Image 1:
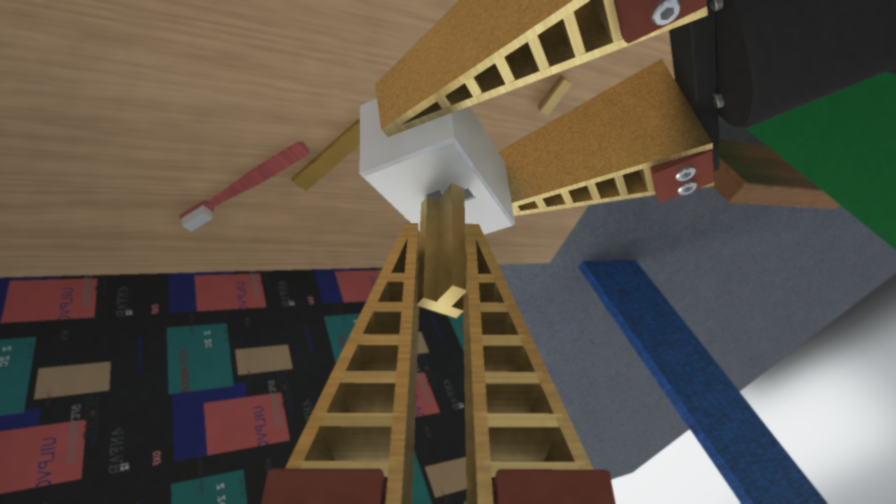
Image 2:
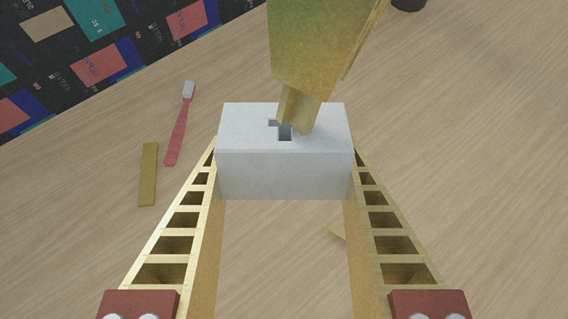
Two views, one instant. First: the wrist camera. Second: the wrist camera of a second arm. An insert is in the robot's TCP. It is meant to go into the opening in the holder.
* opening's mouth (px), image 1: [452, 199]
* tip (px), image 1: [447, 198]
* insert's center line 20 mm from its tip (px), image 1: [447, 253]
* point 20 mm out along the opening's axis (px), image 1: [459, 261]
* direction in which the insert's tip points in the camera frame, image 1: [0.00, -0.76, 0.65]
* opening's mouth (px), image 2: [285, 129]
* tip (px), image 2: [297, 124]
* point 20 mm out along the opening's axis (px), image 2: [285, 77]
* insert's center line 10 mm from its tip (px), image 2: [304, 100]
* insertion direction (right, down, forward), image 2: [0.00, 0.70, 0.71]
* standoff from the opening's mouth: 2.1 mm
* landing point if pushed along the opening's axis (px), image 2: [297, 129]
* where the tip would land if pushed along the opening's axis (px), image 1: [447, 192]
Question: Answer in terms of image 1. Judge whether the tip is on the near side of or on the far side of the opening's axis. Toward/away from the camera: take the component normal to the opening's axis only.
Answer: near side
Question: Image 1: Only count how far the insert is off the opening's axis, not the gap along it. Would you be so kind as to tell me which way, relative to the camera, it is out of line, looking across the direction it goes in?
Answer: Toward the camera
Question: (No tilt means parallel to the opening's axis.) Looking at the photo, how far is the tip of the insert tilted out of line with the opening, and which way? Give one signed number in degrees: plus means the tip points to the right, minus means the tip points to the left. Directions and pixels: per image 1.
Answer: 4°
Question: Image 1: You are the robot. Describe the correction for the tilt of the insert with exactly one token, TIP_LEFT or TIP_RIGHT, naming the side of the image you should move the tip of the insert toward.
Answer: TIP_LEFT
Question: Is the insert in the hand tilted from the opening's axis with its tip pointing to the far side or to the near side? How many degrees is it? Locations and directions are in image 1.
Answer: 11° to the far side
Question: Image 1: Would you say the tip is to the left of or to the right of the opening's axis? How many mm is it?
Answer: 1.4 mm left
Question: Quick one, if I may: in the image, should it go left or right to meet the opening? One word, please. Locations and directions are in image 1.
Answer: right
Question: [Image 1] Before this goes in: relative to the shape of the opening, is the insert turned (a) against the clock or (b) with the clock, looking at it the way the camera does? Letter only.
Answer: a
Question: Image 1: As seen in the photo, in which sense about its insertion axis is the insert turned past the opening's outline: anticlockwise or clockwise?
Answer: anticlockwise
